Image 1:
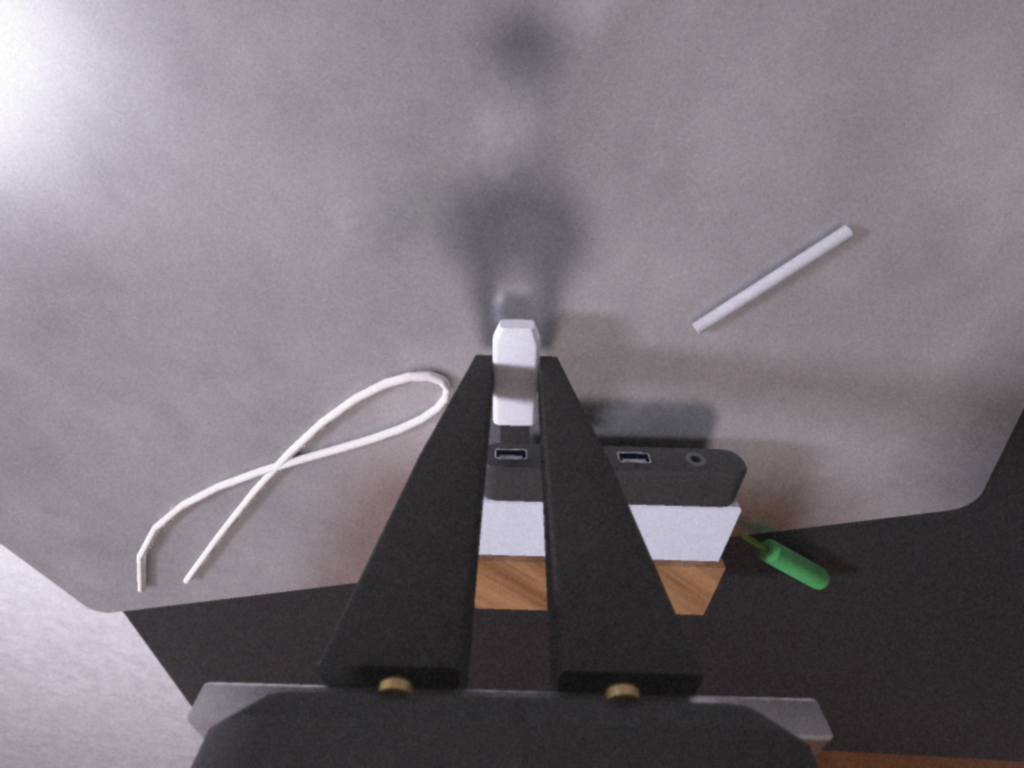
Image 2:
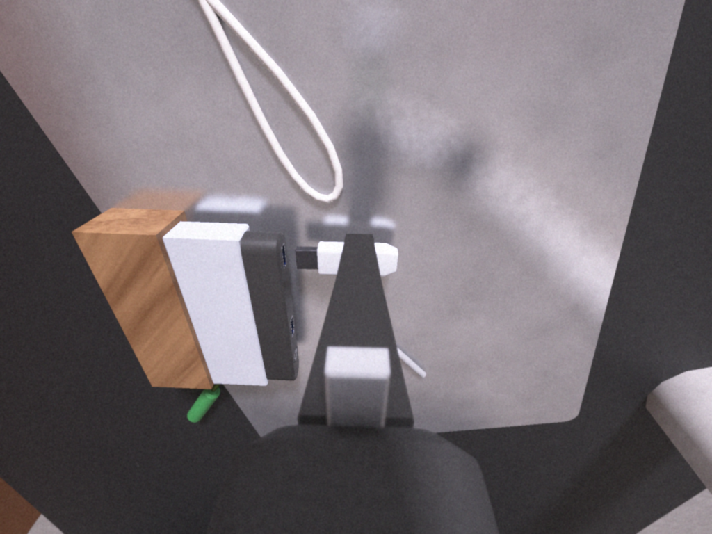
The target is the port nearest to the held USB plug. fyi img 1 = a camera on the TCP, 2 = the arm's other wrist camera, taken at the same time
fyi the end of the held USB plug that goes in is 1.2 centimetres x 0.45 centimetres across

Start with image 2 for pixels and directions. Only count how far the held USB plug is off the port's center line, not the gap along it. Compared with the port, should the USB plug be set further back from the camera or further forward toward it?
Further forward
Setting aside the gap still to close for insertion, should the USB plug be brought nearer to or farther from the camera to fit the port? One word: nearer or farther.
nearer
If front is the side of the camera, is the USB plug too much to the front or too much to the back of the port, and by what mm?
Too much to the back, 1 mm.
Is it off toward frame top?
No
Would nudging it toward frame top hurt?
No
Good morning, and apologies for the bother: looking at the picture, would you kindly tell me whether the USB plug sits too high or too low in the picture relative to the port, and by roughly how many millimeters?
Too low, by 1 mm
